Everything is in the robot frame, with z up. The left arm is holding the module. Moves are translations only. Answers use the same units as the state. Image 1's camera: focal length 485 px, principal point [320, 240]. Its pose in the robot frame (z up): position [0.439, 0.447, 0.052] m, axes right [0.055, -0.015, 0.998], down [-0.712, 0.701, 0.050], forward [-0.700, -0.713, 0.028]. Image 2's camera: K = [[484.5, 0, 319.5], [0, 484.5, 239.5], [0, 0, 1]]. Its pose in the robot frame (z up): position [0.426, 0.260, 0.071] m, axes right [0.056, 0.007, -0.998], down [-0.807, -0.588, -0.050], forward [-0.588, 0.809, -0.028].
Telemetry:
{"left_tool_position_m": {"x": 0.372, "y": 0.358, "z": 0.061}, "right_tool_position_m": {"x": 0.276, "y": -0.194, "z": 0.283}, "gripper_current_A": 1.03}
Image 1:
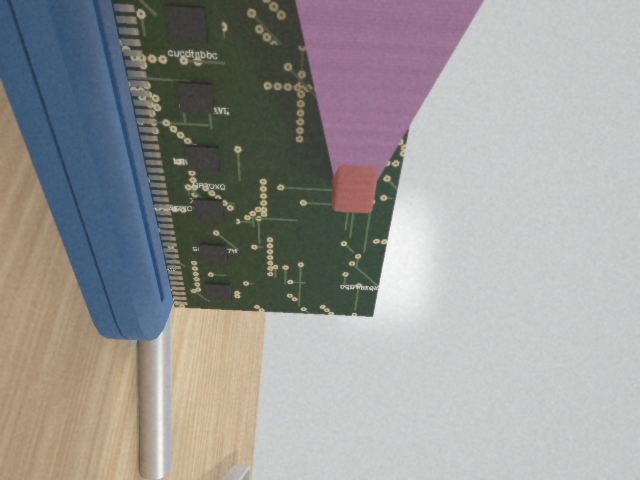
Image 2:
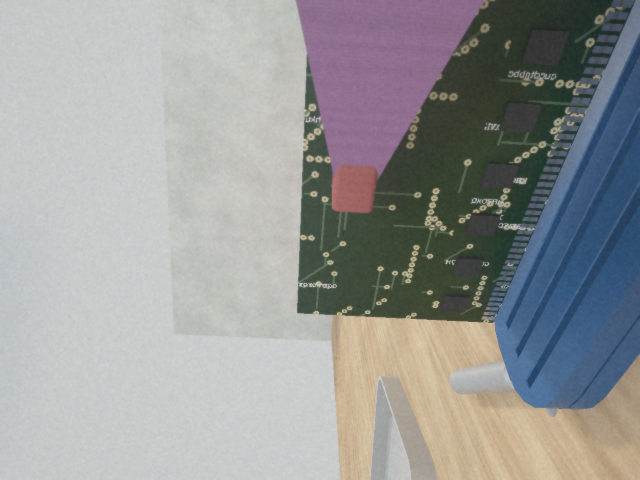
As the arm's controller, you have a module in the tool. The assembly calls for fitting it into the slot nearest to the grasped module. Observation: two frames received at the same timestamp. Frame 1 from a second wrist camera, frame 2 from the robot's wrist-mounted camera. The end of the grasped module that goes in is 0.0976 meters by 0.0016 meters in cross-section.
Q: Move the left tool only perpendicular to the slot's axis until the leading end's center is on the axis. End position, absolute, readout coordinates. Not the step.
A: {"x": 0.372, "y": 0.356, "z": 0.061}

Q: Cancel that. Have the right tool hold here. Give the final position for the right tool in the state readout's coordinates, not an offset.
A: {"x": 0.276, "y": -0.194, "z": 0.283}
